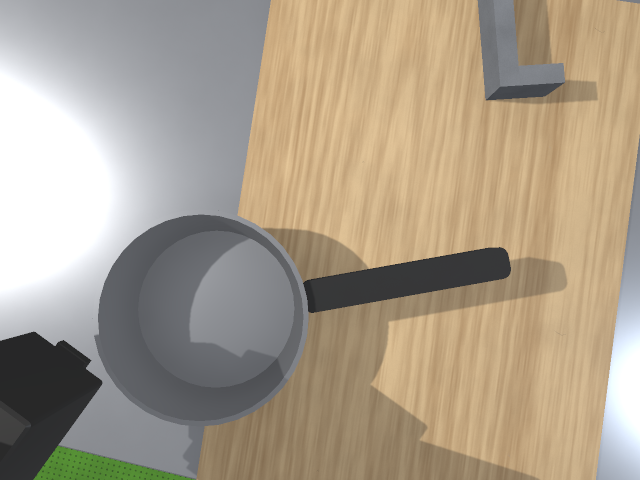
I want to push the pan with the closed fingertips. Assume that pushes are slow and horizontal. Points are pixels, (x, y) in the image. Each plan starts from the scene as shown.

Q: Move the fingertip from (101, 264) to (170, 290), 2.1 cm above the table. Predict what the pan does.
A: It slides along with almost no turn.

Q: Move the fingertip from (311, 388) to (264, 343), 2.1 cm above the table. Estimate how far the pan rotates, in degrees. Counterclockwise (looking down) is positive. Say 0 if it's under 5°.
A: 0

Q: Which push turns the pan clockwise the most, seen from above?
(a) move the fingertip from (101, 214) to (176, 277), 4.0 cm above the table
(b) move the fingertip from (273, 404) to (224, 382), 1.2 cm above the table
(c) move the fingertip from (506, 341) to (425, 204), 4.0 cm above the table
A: (b)

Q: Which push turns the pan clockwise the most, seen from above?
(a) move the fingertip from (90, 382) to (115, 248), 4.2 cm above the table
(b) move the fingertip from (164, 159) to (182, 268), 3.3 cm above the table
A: (a)
